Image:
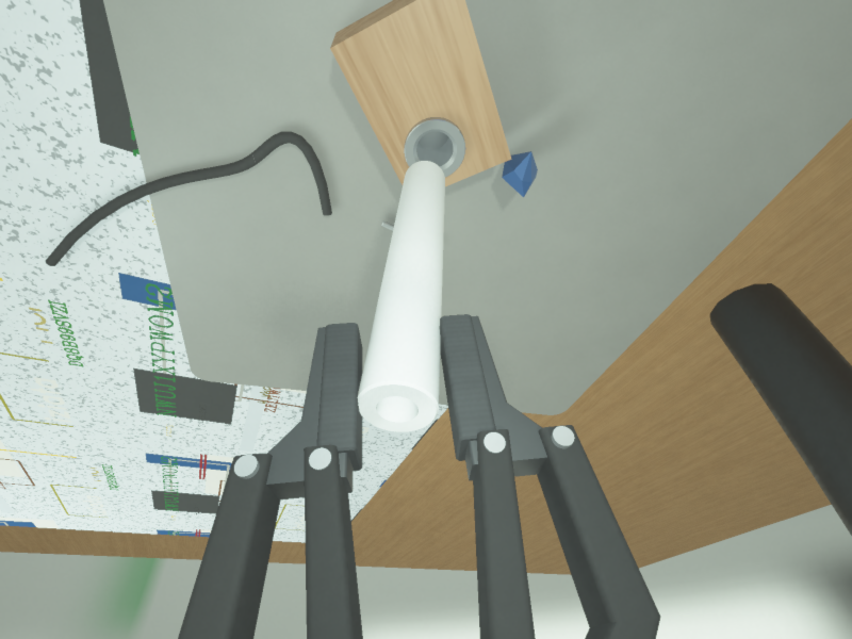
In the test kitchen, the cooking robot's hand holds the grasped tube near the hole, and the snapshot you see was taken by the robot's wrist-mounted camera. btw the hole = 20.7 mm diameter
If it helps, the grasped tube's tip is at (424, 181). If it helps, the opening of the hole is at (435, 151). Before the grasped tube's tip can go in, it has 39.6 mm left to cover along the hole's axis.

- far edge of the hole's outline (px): (437, 168)
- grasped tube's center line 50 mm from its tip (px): (418, 232)
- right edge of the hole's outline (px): (453, 148)
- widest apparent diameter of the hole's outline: 37 px
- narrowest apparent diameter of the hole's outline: 35 px
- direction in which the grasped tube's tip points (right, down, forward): [0.05, -0.66, 0.75]
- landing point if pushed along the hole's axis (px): (421, 145)
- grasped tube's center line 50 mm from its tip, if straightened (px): (431, 243)
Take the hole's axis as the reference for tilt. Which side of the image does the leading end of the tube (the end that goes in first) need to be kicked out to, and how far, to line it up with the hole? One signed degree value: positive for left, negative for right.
5°
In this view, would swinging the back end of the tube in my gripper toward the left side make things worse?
Yes
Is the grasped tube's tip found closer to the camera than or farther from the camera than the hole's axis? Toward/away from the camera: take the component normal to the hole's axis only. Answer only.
closer
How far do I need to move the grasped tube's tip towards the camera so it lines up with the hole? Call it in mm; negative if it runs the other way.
-4.7
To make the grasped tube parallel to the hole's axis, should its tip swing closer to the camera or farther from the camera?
closer
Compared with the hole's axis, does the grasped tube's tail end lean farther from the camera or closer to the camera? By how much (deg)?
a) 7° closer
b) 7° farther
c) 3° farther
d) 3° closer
a
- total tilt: 8°
